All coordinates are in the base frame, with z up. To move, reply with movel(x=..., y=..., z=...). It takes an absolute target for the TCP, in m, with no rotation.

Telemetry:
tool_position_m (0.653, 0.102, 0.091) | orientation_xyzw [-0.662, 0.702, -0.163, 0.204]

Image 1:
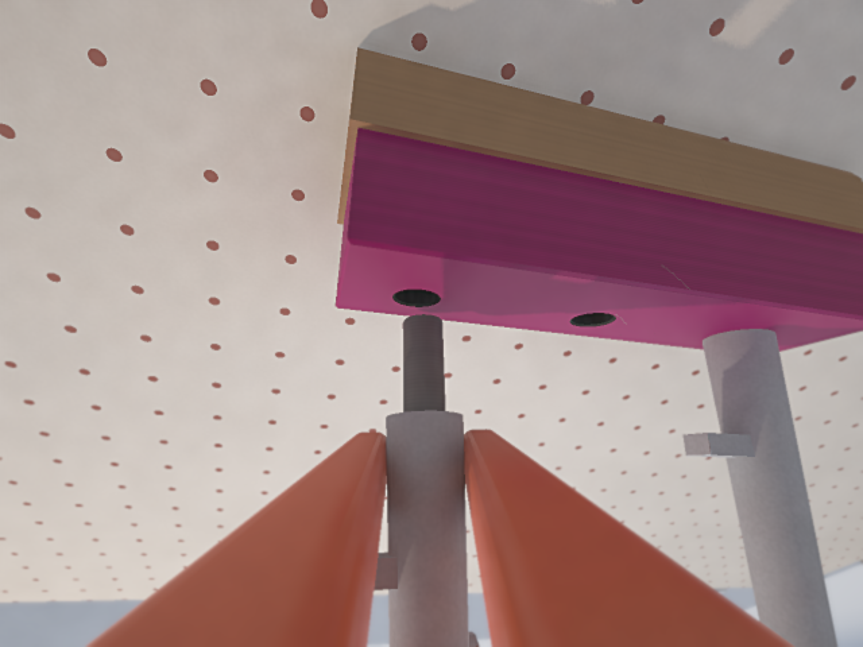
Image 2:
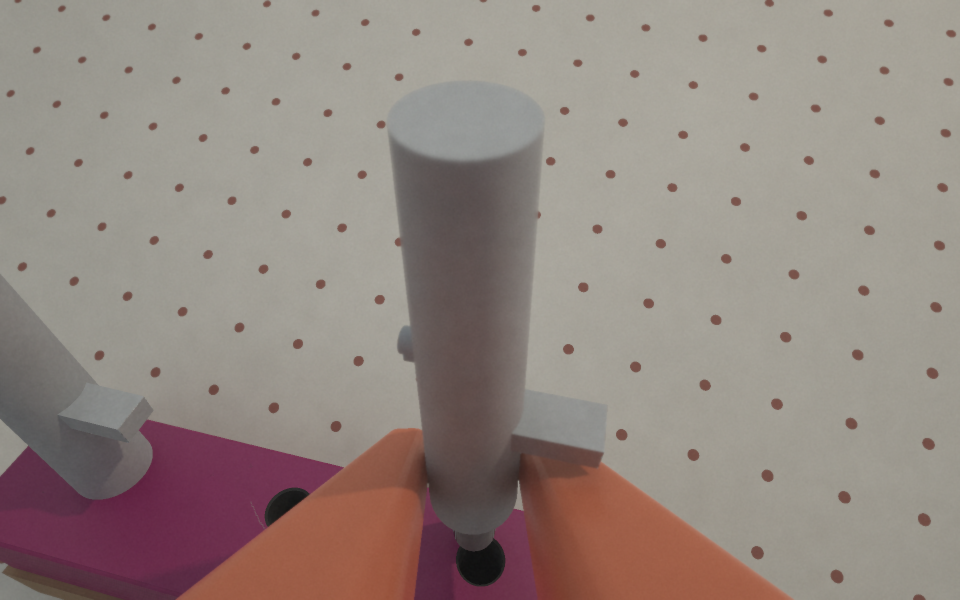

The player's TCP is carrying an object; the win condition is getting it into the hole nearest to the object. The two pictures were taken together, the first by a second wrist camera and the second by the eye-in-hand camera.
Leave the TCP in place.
movel(x=0.653, y=0.102, z=0.091)
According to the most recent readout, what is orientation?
[-0.662, 0.702, -0.163, 0.204]
